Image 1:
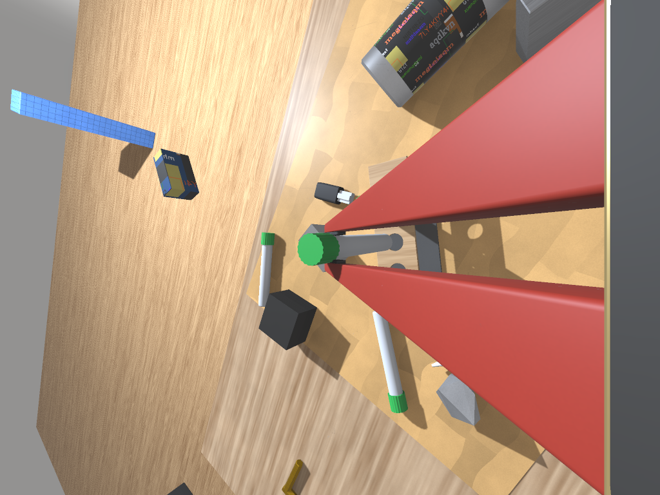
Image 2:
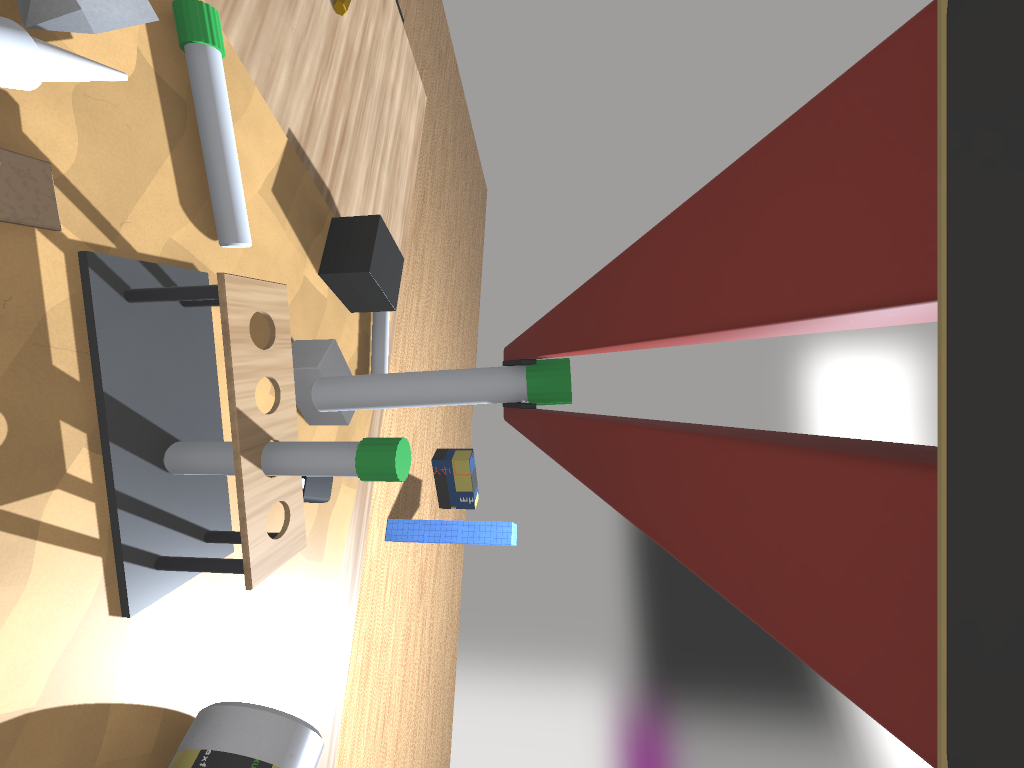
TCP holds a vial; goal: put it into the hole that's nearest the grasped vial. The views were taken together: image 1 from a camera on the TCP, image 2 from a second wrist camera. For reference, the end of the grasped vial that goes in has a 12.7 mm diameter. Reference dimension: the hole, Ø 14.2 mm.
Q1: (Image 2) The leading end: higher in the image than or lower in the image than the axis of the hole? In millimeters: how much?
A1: 0.0 mm
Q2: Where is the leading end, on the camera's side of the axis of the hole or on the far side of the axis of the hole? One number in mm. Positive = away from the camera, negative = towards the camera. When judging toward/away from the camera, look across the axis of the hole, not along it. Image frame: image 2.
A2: 0.5
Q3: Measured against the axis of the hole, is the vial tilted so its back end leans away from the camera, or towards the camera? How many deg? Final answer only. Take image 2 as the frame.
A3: 1° away
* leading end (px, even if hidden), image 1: (384, 242)
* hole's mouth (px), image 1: (394, 242)
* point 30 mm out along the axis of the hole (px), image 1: (380, 242)
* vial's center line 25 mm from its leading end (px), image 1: (370, 243)
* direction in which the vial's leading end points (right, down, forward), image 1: [0.55, -0.05, 0.83]
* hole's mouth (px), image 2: (268, 395)
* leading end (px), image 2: (318, 394)
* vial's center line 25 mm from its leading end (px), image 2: (384, 391)
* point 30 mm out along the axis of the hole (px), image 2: (344, 394)
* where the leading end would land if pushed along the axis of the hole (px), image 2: (269, 395)
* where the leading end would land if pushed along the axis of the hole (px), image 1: (394, 242)
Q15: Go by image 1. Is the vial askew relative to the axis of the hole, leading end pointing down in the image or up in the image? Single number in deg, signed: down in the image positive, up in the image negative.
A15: -2
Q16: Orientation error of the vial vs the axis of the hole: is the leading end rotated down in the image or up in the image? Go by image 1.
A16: up
